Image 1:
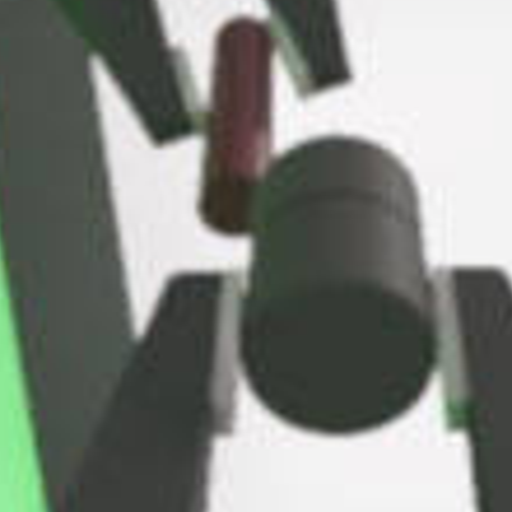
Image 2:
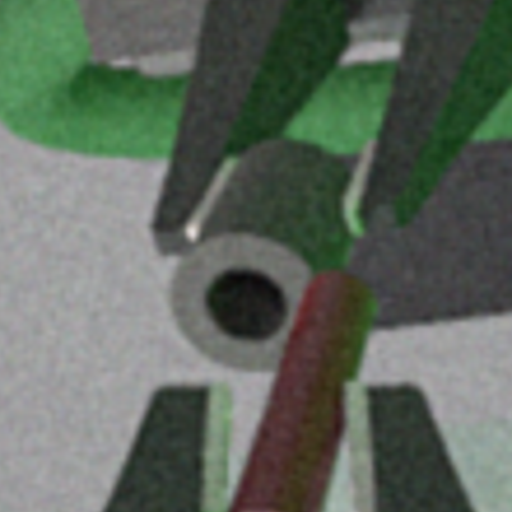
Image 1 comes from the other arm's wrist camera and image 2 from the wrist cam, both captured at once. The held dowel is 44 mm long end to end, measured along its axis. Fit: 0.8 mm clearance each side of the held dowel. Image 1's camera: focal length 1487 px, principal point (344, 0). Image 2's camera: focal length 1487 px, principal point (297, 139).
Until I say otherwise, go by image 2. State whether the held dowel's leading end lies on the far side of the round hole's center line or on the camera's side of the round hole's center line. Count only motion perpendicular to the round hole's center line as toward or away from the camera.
Camera's side
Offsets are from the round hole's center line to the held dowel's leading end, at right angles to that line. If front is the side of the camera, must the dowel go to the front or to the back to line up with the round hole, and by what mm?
To the back, 6 mm.
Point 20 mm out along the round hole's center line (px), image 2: (203, 398)
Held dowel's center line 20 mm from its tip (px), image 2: (310, 399)
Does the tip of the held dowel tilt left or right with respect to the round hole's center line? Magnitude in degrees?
1.3° left
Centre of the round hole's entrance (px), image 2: (246, 305)
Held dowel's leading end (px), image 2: (339, 303)
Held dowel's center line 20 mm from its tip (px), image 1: (239, 123)
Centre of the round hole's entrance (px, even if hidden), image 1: (336, 207)
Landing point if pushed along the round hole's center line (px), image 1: (234, 212)
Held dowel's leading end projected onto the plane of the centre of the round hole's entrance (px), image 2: (341, 298)
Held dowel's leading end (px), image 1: (234, 206)
